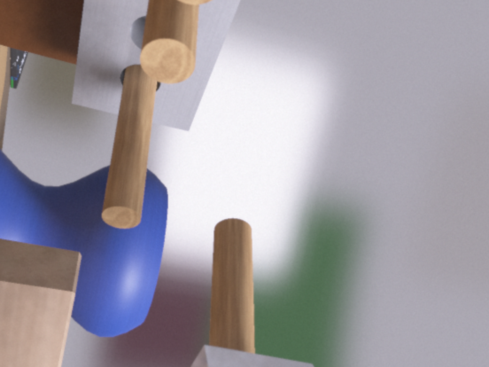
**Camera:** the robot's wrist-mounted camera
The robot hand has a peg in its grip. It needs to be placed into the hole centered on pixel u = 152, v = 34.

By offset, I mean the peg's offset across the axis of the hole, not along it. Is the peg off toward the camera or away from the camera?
away from the camera
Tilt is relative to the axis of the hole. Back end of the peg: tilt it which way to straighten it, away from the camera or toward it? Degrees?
Away from the camera, 8°
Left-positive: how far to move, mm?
17.6 mm
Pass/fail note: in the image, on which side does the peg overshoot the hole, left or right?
Right
